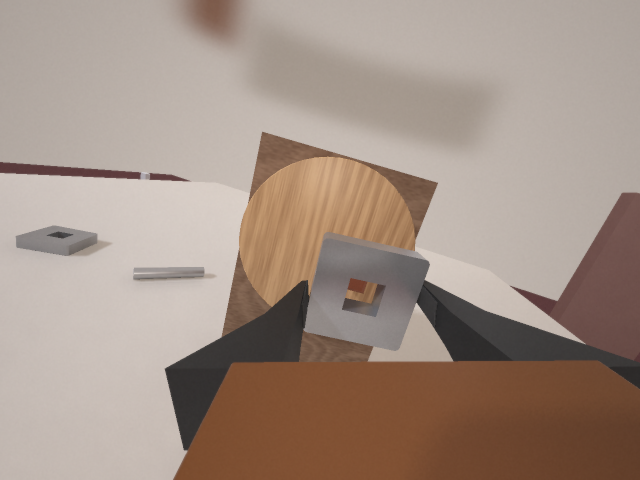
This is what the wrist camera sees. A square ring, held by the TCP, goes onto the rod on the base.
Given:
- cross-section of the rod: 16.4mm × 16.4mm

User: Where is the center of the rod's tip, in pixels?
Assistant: [354, 279]

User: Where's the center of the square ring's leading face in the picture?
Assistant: [360, 286]

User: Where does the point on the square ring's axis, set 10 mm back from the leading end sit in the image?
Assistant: [362, 294]

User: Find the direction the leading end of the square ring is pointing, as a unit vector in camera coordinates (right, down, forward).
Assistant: [0.03, -0.26, 0.97]

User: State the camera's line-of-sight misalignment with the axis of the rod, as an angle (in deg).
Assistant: 25 deg

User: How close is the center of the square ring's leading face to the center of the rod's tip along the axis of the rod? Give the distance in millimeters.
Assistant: 7.0 mm

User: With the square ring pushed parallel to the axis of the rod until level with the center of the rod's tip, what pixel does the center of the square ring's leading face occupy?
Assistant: [358, 280]

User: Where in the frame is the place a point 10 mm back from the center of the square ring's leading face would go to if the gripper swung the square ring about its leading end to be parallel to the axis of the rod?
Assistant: [362, 294]

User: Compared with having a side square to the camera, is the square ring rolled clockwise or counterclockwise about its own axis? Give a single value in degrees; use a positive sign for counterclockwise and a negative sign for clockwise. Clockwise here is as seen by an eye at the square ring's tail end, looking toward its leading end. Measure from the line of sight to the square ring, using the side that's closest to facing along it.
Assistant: -30

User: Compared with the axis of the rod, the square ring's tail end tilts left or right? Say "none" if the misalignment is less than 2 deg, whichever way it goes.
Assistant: none

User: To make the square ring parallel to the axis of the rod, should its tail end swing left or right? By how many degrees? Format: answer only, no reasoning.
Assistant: 0 deg

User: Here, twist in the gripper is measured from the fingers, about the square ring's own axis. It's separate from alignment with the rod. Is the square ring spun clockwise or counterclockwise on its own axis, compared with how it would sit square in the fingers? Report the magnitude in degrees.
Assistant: Clockwise, 15 deg

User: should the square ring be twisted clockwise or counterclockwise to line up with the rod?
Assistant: clockwise

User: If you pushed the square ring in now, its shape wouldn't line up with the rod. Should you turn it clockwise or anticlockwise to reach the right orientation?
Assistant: Turn it clockwise.

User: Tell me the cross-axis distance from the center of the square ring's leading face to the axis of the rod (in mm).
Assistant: 2.5 mm
